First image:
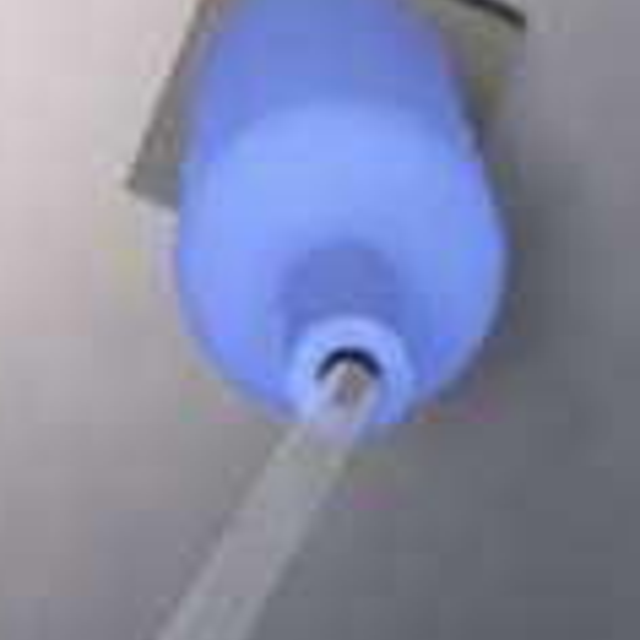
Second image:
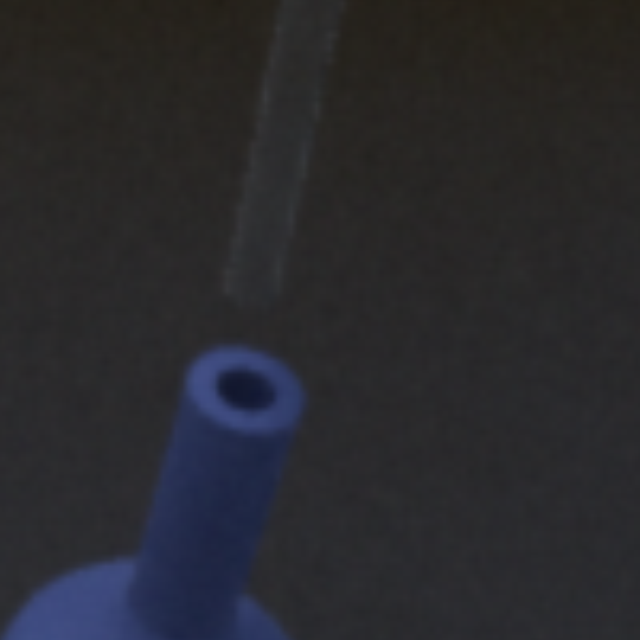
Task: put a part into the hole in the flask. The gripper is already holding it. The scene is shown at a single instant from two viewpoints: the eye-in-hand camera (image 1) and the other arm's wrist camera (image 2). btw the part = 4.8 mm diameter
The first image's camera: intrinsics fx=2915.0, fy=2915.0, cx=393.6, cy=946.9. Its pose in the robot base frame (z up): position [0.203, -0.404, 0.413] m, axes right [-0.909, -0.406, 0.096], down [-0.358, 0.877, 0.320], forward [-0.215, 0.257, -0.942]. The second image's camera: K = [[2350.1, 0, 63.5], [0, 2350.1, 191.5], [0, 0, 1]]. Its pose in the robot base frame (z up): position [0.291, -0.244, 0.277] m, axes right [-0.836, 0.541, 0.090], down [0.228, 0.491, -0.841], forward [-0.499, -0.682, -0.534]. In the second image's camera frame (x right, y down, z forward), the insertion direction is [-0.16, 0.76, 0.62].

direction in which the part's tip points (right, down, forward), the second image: [-0.07, 0.66, 0.75]
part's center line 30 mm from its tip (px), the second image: [298, 65]
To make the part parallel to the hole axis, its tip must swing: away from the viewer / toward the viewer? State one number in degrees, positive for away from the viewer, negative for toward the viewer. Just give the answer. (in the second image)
-11
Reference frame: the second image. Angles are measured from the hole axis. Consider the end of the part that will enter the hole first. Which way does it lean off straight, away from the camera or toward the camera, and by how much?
Away from the camera, 11°
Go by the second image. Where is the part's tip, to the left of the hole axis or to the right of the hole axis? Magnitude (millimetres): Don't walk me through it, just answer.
left, 2 mm
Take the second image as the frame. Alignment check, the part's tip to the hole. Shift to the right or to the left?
right
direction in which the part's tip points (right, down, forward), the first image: [0.15, -0.45, 0.88]
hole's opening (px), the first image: [350, 378]
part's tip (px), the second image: [251, 290]
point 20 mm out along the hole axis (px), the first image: [356, 439]
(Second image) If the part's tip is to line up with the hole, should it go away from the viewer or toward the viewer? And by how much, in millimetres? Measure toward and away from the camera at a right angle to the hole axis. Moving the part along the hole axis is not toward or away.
toward, 1 mm
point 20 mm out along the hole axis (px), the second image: [292, 232]
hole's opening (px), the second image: [245, 389]
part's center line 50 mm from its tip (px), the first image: [239, 579]
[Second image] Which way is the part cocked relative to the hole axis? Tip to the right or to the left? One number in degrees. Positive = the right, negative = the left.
3
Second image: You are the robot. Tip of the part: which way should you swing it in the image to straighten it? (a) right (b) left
b
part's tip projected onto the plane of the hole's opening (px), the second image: [225, 379]
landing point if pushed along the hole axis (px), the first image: [347, 354]
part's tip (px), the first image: [351, 388]
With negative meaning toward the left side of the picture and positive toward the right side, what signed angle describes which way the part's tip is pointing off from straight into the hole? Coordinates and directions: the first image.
+11°
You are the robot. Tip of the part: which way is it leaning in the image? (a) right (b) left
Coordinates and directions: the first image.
a
